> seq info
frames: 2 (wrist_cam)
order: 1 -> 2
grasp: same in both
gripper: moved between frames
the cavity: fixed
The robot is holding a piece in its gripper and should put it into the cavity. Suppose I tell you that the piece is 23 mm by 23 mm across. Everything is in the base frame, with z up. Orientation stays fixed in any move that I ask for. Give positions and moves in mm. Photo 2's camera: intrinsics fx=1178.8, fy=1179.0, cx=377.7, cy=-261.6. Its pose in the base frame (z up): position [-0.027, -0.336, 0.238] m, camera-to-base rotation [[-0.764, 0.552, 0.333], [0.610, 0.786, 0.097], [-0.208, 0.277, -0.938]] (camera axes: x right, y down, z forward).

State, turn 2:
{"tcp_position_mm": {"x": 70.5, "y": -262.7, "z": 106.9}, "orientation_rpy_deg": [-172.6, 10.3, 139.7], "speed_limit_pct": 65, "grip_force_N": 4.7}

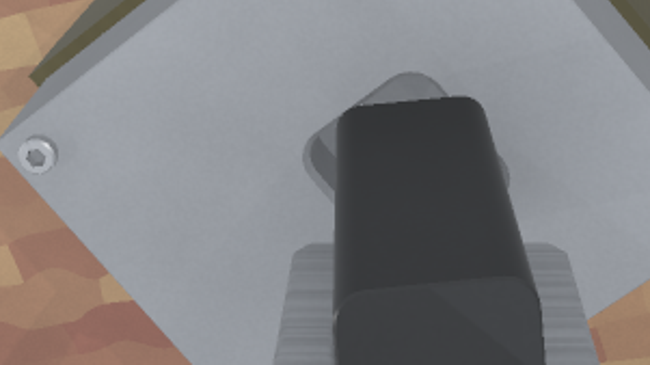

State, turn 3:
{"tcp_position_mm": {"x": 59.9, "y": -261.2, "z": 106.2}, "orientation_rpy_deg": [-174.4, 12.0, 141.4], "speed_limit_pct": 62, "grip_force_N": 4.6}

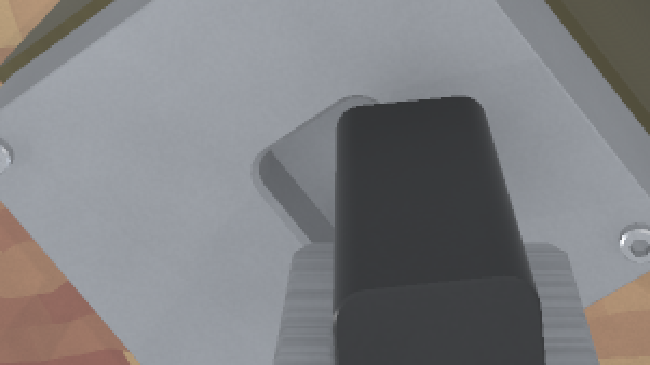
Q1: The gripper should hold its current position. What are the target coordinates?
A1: {"x": 59.9, "y": -261.2, "z": 106.2}
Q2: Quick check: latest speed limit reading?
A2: 62%
